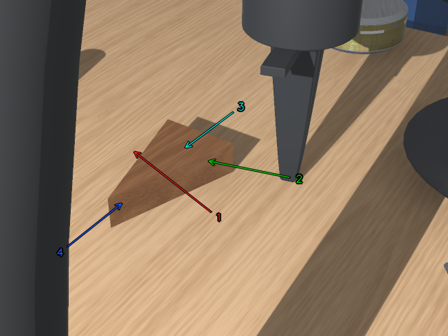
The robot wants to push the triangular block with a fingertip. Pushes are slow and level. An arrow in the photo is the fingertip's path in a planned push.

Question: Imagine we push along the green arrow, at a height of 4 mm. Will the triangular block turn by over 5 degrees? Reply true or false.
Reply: true
